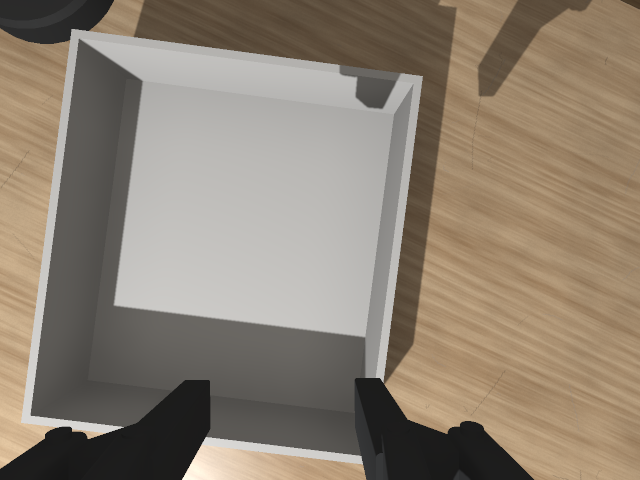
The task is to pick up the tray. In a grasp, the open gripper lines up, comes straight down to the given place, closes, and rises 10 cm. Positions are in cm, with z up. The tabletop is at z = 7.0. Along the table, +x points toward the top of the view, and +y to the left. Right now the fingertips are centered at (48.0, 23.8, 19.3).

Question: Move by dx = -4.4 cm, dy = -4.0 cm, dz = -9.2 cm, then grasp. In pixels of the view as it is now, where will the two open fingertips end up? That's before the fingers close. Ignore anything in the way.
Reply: (331, 413) and (411, 412)

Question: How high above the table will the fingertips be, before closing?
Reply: 3.2 cm

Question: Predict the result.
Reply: It's held firmly, and lifts cleanly.

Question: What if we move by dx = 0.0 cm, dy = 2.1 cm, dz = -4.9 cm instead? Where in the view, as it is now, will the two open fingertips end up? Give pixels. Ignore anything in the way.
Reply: (191, 356) and (293, 354)

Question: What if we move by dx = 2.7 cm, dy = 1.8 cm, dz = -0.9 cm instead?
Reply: (161, 310) and (296, 309)

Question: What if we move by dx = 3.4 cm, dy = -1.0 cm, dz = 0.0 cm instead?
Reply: (245, 290) and (389, 289)

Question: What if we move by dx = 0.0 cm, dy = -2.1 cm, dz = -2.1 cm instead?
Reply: (285, 379) and (407, 378)

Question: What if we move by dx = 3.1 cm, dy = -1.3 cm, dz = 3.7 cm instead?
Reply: (227, 327) and (439, 325)

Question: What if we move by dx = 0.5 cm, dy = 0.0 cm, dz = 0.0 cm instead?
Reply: (210, 389) and (354, 387)

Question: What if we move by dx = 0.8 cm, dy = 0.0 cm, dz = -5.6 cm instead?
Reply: (244, 331) and (341, 330)
